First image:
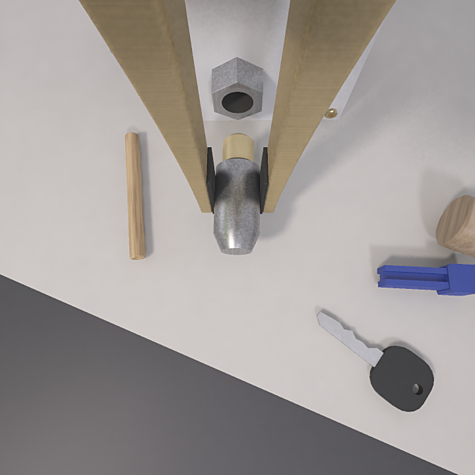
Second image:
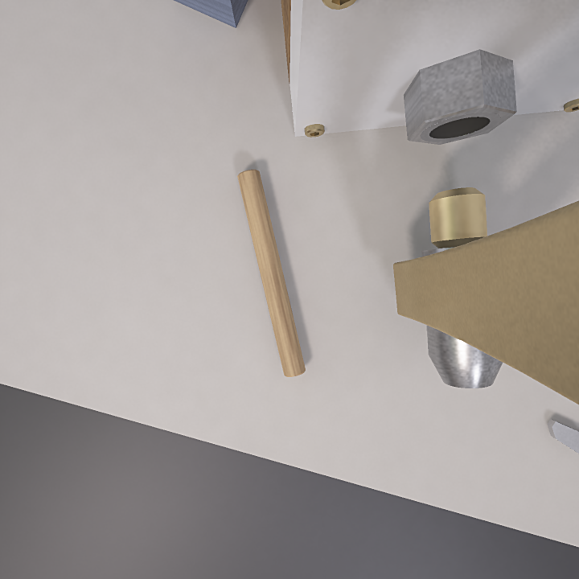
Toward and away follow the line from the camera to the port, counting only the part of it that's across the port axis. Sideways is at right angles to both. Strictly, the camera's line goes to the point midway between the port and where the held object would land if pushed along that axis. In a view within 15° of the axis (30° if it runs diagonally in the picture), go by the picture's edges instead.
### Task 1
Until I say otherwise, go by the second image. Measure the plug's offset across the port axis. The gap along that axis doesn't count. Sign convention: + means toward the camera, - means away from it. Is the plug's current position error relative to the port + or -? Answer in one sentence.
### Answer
The error is -.
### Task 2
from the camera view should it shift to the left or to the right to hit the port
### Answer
to the right
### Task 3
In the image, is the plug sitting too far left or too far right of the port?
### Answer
Left
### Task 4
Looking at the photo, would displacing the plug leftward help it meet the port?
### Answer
No
